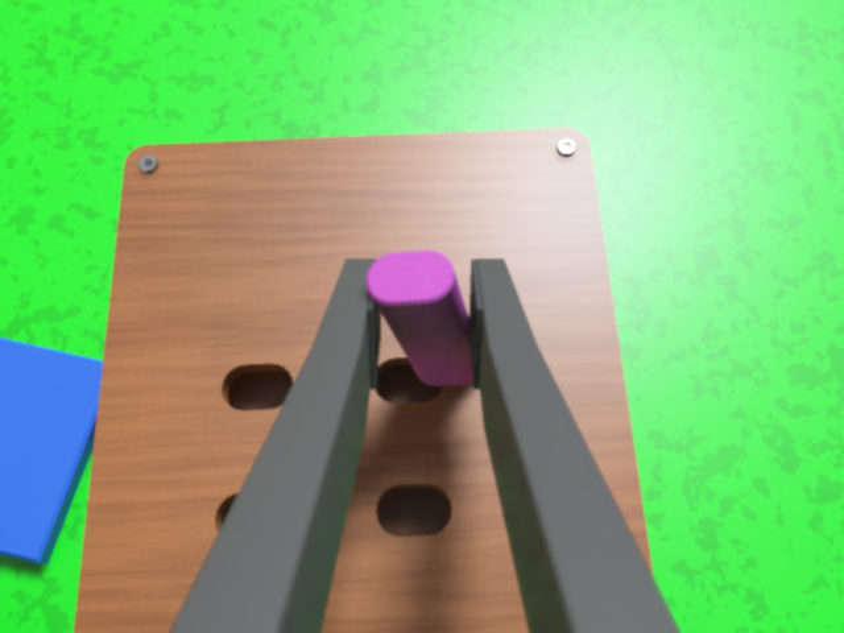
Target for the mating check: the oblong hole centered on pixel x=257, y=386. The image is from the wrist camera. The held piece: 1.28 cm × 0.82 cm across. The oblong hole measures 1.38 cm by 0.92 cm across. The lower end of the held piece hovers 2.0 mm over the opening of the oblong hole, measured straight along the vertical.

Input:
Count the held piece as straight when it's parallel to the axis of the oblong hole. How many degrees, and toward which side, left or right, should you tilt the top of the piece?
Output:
9 degrees, right
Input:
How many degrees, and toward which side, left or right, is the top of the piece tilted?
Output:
9 degrees, left
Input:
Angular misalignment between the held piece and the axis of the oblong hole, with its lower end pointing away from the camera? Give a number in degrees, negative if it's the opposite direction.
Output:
-4
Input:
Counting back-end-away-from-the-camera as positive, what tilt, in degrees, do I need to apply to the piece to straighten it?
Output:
-4 degrees
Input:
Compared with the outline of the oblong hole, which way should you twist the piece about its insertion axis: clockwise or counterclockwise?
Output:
Twist it counterclockwise.
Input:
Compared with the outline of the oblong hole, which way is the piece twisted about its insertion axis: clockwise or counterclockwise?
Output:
It's twisted clockwise.
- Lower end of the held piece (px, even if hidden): (448, 365)
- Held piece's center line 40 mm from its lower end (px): (410, 278)
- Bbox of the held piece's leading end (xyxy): [418, 346, 479, 384]
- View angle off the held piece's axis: 20 degrees
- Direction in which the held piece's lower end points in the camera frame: [0.17, 0.36, 0.92]
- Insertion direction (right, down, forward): [0.00, 0.35, 0.94]
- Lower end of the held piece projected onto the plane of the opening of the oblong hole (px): (448, 368)
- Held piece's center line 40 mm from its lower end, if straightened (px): (456, 281)
